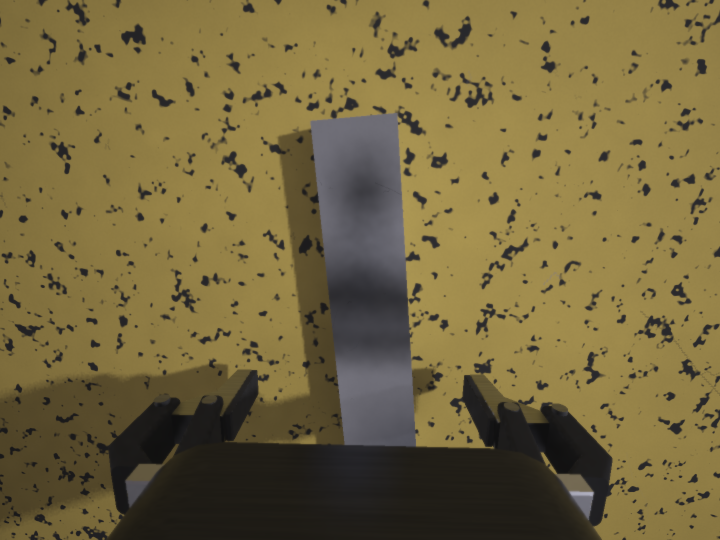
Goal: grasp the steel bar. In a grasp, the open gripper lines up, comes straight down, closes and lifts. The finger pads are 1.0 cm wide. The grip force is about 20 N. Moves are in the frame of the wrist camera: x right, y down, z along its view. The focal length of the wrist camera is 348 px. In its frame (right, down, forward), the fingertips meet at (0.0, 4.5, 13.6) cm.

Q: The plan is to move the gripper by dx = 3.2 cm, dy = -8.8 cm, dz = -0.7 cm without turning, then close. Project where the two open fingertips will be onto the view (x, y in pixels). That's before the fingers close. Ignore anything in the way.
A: (338, 151) and (554, 155)

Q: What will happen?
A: A finger hits the steel bar on the way in.

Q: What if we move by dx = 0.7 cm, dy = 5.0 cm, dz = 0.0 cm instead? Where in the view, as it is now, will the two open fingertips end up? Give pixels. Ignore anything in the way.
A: (276, 508) and (480, 513)
